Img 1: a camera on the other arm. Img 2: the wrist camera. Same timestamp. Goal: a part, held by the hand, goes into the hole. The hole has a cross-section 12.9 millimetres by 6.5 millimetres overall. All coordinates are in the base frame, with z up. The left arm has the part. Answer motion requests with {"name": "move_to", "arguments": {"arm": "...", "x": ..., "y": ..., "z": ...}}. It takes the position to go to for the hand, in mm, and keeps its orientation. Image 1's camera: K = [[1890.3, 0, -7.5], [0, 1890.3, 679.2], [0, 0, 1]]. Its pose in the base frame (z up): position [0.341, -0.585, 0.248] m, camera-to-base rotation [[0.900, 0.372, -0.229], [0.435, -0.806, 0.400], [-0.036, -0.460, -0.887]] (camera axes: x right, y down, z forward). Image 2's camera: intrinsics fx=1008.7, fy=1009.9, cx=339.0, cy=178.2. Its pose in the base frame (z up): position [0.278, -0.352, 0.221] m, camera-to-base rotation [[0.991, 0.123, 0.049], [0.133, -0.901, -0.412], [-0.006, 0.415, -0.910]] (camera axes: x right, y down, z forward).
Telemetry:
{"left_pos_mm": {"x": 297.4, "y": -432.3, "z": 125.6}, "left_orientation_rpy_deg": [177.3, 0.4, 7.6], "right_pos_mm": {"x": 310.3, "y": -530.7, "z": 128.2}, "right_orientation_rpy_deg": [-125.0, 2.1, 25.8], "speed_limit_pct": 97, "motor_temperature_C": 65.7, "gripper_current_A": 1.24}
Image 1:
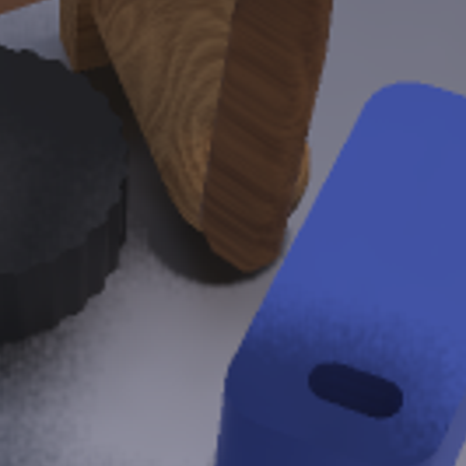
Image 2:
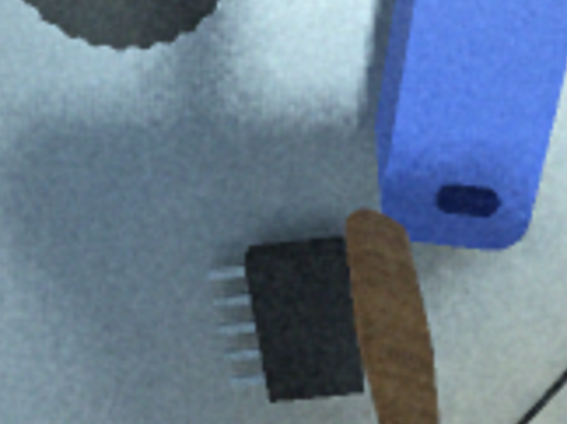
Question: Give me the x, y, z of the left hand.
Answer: {"x": 297.4, "y": -432.3, "z": 125.6}
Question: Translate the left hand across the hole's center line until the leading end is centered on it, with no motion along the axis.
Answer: {"name": "move_to", "arguments": {"arm": "left", "x": 316.4, "y": -433.9, "z": 125.6}}
